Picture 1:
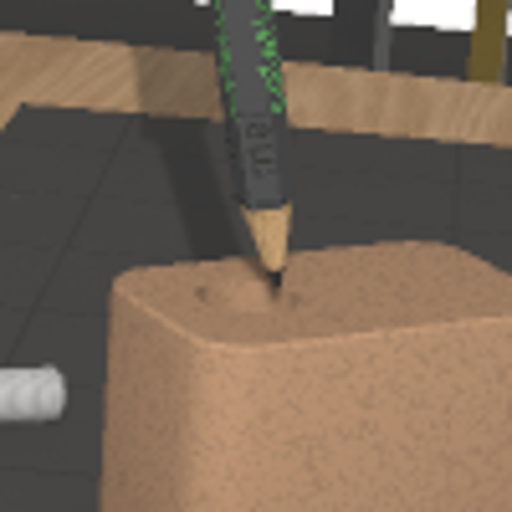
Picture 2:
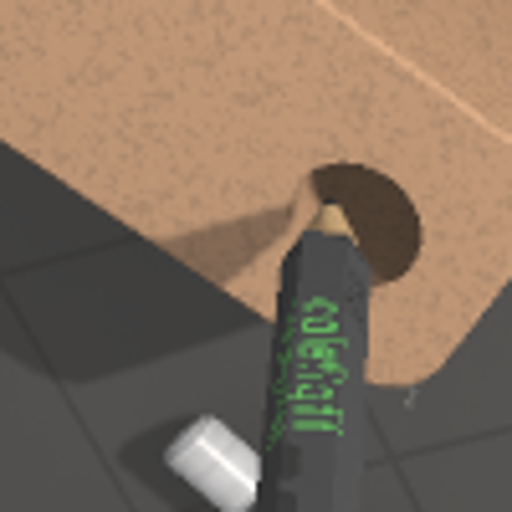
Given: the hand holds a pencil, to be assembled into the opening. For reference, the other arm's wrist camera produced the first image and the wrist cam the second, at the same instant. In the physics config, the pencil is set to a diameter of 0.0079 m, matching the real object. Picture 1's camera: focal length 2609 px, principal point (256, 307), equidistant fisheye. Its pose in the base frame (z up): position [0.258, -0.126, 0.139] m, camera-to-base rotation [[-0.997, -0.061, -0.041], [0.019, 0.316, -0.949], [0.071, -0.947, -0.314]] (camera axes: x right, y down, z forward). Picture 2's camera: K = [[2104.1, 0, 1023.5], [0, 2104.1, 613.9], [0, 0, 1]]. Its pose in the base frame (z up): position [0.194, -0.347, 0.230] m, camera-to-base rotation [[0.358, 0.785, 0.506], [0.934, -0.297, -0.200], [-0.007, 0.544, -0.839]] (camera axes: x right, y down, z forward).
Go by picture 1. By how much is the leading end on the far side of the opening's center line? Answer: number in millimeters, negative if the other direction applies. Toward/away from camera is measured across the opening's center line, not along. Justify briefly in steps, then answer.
Picture 1: leading end at (277, 287), opening at (248, 296)
Picture 2: leading end at (331, 199), opening at (355, 225)
Let g be the gap along the axis, d the offset away from picture 1's camera, and s the offset to the right in picture 1
s ≈ 3.5 mm
In picture 1 it looks 1.3 mm out along the axis: 0.95 g + 0.31 d = 1.3
In picture 2 it looks -0.8 mm out along the axis: 0.48 g + 0.75 d - 0.46 s = -0.8
Solving: g = 1.3 mm, d = 0.3 mm
So: 0.3

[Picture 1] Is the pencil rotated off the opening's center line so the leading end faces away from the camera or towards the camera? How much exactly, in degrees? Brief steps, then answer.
If it were straight, the pencil would be seen about 72° from end-on
It's seen about 63° from end-on
Its back end leans 72 - 63 = 9° towards the camera, so its leading end points away from the camera
So: 9 degrees away

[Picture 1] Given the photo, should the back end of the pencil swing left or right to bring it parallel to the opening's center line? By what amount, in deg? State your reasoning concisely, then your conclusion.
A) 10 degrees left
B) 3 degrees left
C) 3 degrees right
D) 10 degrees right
Leading end at (277, 287)
30 mm back along its center line: (249, 69)
If it were straight, that would be at (295, 55)
The difference has a component of 44.4 px left
At about 8.21 px/mm, that's 44.4 / 8.21 = 5.4 mm
Its back end leans asin(5.4 / 30) = 10° that way, so its leading end points right
So: D
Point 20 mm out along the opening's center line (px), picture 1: (260, 143)
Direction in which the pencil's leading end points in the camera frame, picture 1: [0.12, 0.88, 0.46]
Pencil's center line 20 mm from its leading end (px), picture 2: (323, 306)
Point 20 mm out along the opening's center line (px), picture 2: (294, 312)
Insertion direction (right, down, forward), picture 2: [0.01, -0.54, 0.84]
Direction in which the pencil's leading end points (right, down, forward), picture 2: [-0.21, -0.63, 0.75]
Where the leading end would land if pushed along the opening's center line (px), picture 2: (334, 194)
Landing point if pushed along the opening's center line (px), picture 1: (276, 297)

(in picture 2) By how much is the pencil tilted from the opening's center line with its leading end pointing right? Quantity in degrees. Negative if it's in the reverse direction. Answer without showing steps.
-13

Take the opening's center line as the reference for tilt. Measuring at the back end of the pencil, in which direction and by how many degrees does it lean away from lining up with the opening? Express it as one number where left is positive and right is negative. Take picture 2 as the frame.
-13°

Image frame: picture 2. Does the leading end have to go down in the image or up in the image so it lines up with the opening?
Down
